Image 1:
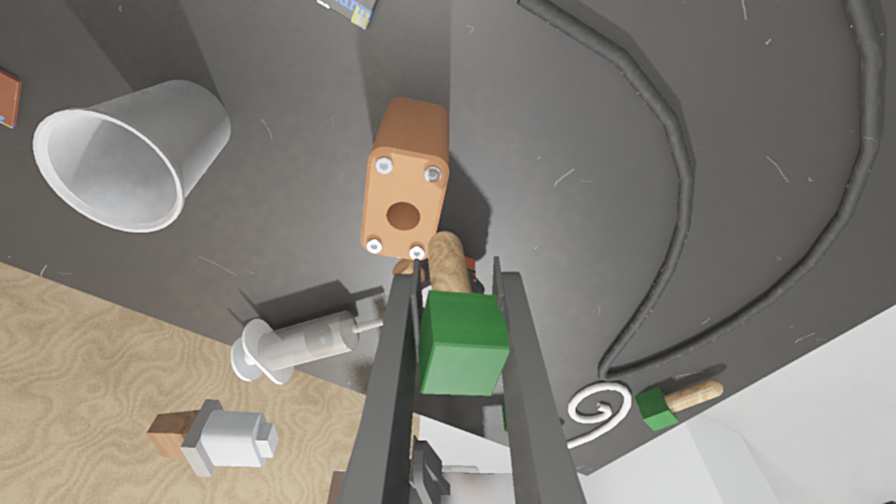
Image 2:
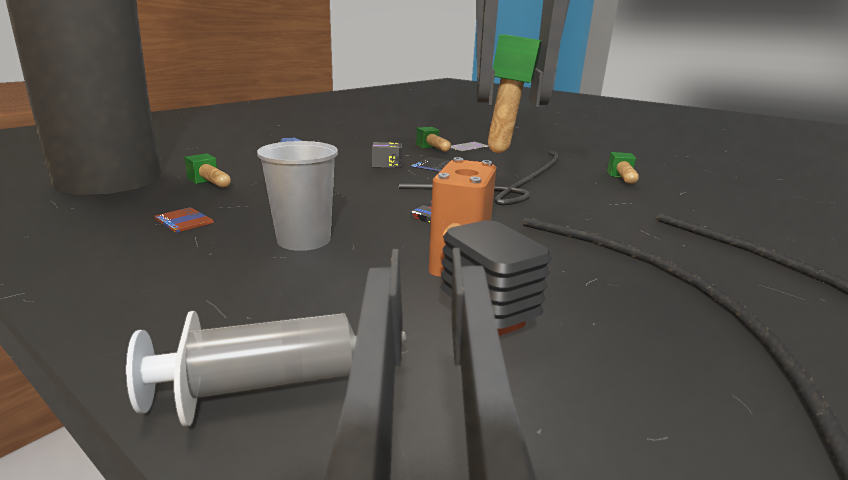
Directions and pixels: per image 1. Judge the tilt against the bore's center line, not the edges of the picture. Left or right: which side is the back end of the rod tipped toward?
Right

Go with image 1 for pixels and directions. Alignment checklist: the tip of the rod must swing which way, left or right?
right

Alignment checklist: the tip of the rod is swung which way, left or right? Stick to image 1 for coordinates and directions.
left

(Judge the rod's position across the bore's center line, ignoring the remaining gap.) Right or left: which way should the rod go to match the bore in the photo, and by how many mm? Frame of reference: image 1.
Left, 14.3 mm

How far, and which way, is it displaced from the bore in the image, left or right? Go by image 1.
14.3 mm right
